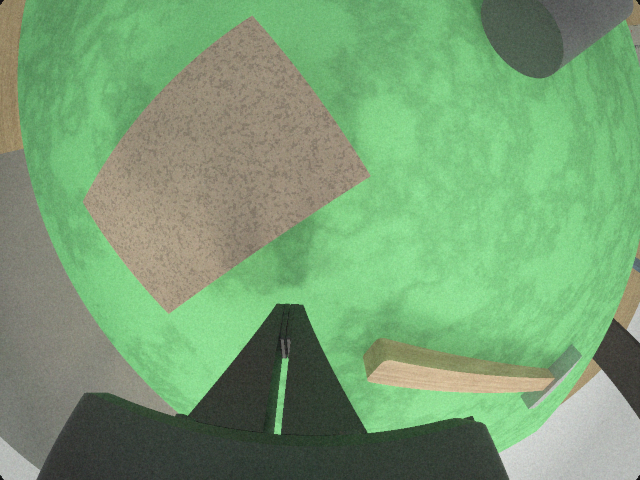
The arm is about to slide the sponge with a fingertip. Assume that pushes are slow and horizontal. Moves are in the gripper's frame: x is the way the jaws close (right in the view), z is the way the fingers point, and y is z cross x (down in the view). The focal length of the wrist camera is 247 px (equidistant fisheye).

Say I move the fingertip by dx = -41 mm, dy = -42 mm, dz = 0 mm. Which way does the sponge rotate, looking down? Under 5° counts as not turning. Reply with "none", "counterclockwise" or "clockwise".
clockwise
